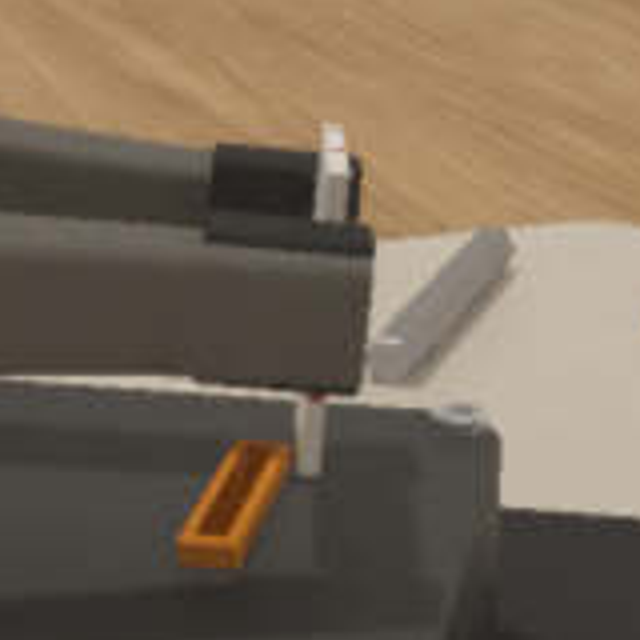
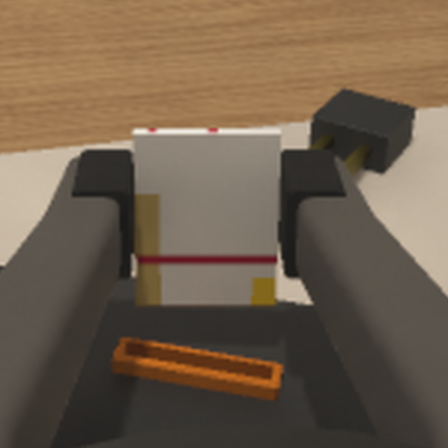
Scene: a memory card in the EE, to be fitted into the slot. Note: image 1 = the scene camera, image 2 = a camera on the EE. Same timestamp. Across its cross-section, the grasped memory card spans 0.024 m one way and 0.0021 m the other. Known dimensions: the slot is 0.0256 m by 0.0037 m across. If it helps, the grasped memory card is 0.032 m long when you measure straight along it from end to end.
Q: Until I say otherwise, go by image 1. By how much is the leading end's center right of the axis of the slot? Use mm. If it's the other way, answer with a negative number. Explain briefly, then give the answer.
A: Leading end at [306, 438], slot at [236, 488]
Gap along the axis ≈ 6.4 mm
Pushed straight in, it lands at [306, 492]
Its miss has a component of 69.8 px right
Scale that way ≈ 9.16 px/mm
Offset = 69.8 / 9.16 = 7.6 mm
Final answer: 7.6
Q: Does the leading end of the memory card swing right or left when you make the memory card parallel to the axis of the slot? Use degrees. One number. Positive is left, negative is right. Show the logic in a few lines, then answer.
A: Leading end at [306, 438]
30 mm back along its center line: [334, 166]
If it were straight, that would be at [307, 168]
The difference has a component of 27.1 px right
At about 9.65 px/mm, that's 27.1 / 9.65 = 2.8 mm
Its tail end leans asin(2.8 / 30) = 5° that way, so its leading end points left
Final answer: -5
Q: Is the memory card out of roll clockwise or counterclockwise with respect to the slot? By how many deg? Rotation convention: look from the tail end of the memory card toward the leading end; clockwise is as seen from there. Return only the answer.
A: counterclockwise, 12 degrees
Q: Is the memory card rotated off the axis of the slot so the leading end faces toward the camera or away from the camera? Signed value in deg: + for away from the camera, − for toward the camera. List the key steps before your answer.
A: If it were straight, the memory card would be seen about 68° from end-on
It's seen about 71° from end-on
Its tail end leans 71 - 68 = 3° away from the camera, so its leading end points toward the camera
Final answer: -3
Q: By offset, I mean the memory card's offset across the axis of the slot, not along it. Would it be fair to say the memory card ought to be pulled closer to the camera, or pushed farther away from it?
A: pushed
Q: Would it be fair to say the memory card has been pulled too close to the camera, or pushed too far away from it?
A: pulled
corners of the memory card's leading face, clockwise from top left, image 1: [295, 403], [314, 404], [318, 476], [297, 474]
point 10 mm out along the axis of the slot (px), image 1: [235, 403]
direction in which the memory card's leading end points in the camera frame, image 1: [-0.11, 0.94, 0.31]
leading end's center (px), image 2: [205, 303]
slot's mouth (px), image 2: [197, 360]
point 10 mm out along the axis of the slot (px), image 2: [201, 311]
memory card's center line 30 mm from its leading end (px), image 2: [207, 141]
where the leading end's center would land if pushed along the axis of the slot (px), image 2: [203, 333]
